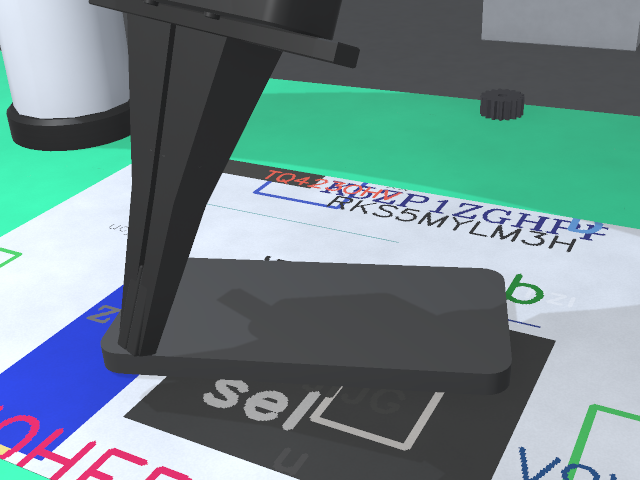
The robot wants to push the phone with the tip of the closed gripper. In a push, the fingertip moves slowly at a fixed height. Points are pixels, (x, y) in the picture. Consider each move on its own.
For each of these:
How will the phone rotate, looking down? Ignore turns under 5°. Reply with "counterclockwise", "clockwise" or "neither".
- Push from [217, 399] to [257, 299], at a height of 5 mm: clockwise
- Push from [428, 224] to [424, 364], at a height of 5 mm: clockwise
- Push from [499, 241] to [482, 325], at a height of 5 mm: clockwise
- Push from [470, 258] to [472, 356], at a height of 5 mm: clockwise
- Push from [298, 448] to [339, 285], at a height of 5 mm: counterclockwise
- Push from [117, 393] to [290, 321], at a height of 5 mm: clockwise
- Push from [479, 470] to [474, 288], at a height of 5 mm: counterclockwise
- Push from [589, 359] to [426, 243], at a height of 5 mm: counterclockwise
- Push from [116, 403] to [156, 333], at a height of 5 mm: clockwise
